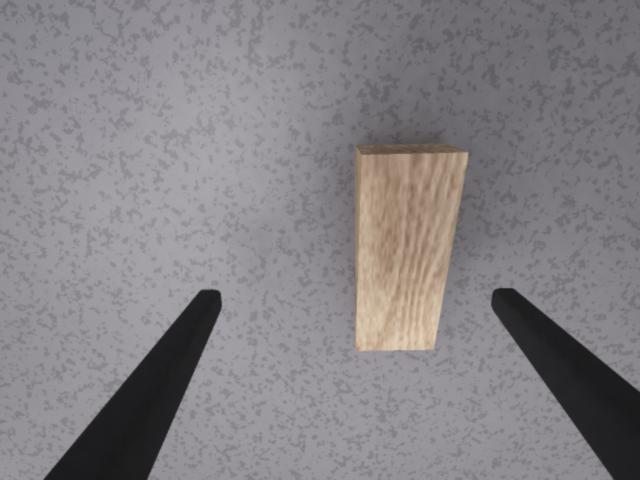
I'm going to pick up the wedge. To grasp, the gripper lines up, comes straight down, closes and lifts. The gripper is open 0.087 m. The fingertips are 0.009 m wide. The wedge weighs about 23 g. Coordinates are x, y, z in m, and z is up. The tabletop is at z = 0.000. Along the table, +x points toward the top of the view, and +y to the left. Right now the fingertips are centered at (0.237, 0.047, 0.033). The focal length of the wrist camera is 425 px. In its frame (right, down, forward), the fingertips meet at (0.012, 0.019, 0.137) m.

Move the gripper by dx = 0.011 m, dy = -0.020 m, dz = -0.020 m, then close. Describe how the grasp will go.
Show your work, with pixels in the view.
Open fingertips: (288, 247) and (531, 246)
Their height above the table: 0.012 m
Way in: clear.
The fingers overlap it by 0.005 m from their tips.
Width at the pads: 0.031 m
Once gripped, the pads press on it head-on.
Weight: about 23 g
Center of mass: (401, 233), 0.004 m horizontally from the middle of where it's gripped
The pads can hold that.
Answer: It's held firmly, and lifts cleanly.

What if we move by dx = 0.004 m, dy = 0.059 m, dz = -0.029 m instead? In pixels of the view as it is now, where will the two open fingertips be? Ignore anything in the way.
(86, 255) and (311, 254)
